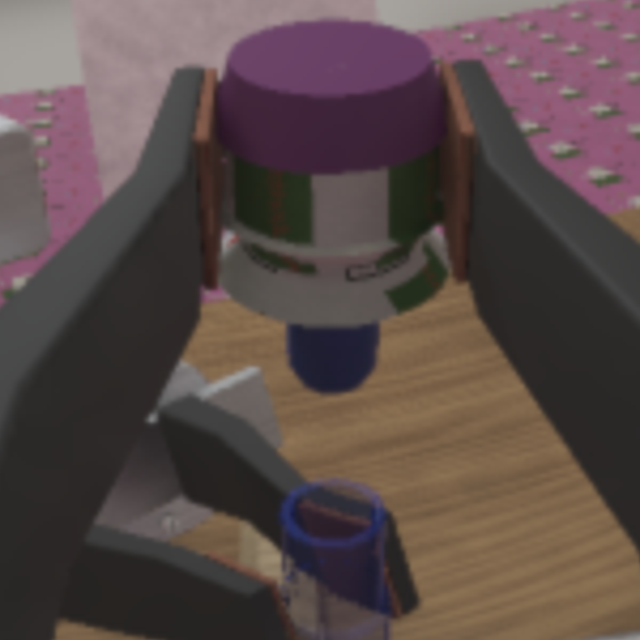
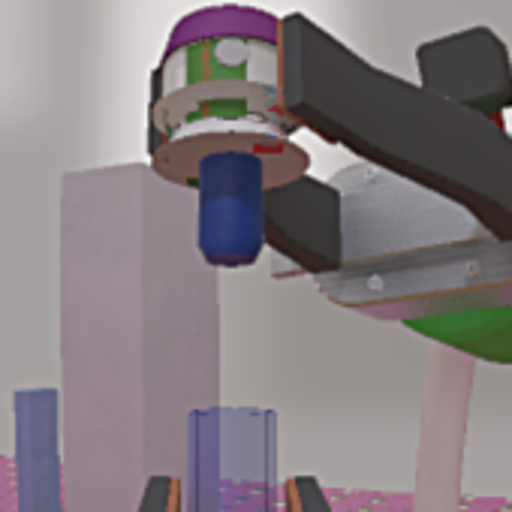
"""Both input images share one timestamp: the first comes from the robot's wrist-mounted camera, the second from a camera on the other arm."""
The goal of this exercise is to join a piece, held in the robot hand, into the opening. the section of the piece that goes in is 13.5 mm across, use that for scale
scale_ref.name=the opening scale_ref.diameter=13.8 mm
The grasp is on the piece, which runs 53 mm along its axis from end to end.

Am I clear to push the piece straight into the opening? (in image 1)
Yes. It's lined up and straight, so push it straight in.
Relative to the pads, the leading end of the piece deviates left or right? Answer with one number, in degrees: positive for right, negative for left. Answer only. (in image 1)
0.0
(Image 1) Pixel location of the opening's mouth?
[333, 511]
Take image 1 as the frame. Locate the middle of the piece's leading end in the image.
[332, 373]
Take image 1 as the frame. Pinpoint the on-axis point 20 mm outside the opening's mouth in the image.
[332, 423]
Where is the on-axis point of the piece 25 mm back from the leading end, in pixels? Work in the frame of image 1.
[331, 235]
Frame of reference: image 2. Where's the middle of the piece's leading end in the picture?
[231, 261]
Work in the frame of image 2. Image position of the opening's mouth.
[232, 411]
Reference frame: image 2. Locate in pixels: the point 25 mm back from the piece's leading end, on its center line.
[230, 147]
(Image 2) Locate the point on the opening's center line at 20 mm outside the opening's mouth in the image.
[231, 310]
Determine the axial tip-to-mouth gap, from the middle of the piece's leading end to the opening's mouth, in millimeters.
30.2
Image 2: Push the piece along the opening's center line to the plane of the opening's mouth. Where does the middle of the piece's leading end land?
[231, 411]
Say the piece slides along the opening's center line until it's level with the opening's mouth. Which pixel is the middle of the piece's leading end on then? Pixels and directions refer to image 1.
[333, 511]
